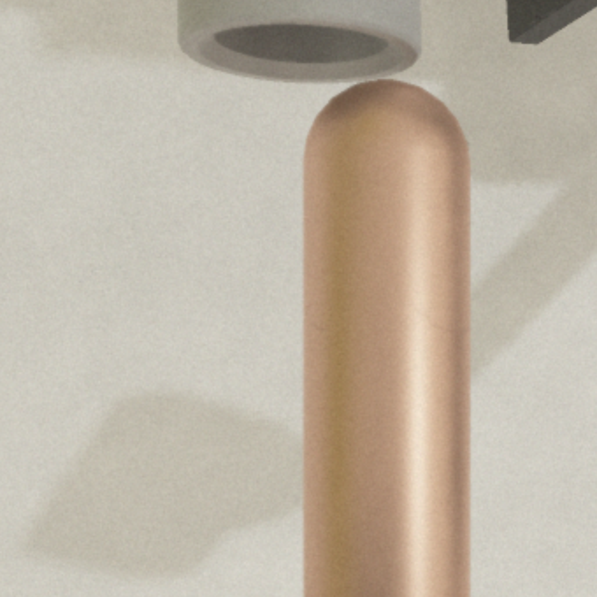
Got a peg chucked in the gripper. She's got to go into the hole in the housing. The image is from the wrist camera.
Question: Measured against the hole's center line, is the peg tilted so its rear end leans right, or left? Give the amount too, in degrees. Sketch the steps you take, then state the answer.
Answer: Leading end at [387, 83]
30 mm back along its center line: [387, 385]
If it were straight, that would be at [394, 385]
The difference has a component of 6.3 px left
At about 10.2 px/mm, that's 6.3 / 10.2 = 0.6 mm
Its rear end leans asin(0.6 / 30) = 1° that way, so its leading end points right
Final answer: Left, 1°

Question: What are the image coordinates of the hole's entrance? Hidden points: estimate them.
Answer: [302, 54]

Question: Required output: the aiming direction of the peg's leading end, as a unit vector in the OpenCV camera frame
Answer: [0.00, -1.00, 0.00]

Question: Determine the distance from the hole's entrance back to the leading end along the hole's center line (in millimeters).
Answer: 2.9 mm
